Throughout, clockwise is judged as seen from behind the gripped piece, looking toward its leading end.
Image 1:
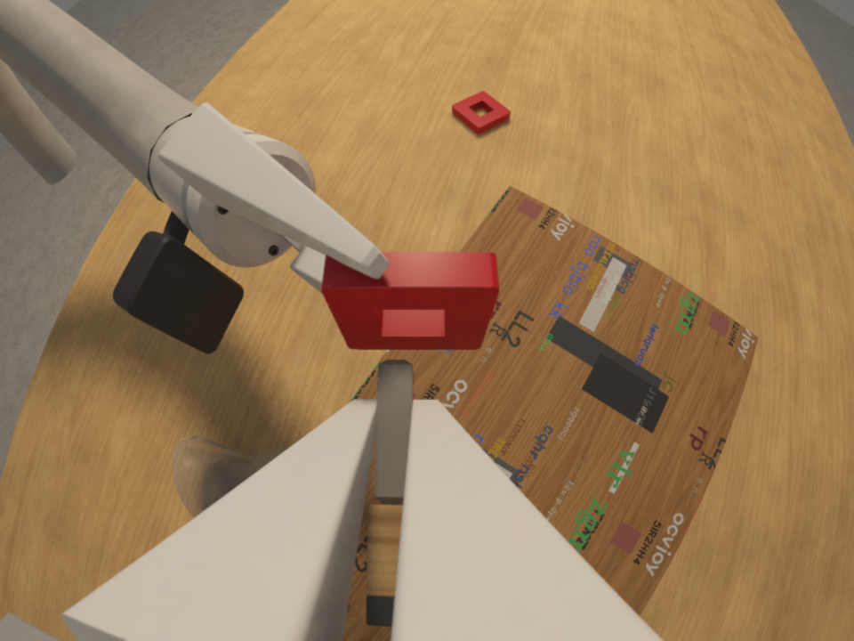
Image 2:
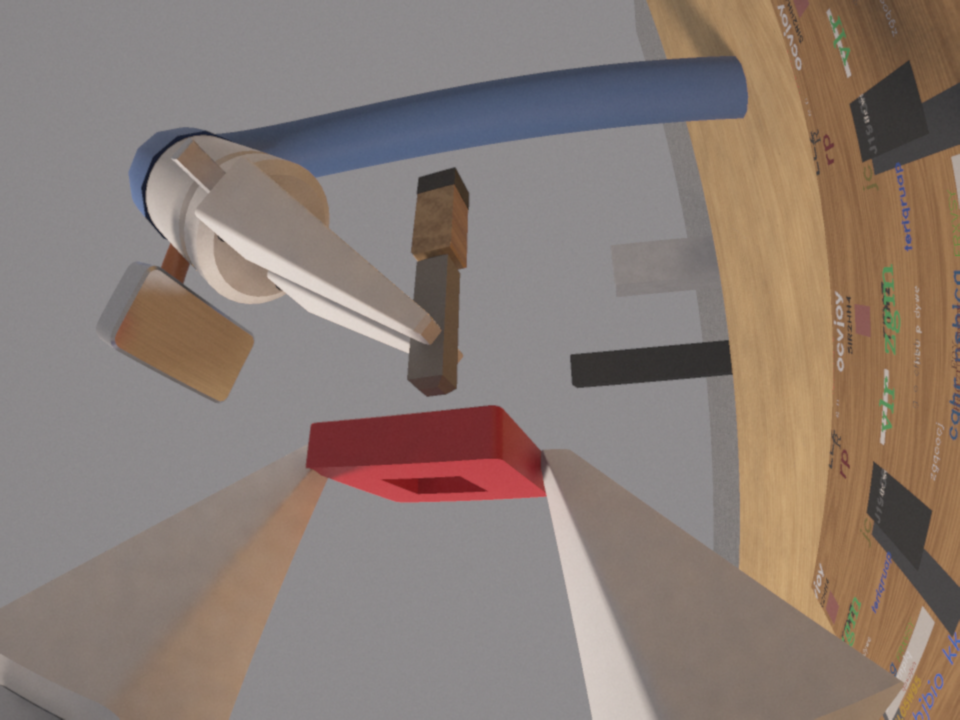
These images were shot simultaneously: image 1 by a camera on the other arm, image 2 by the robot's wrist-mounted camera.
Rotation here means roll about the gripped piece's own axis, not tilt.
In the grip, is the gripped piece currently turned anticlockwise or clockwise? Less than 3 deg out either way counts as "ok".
anticlockwise
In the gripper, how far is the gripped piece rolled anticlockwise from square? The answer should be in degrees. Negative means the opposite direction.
20
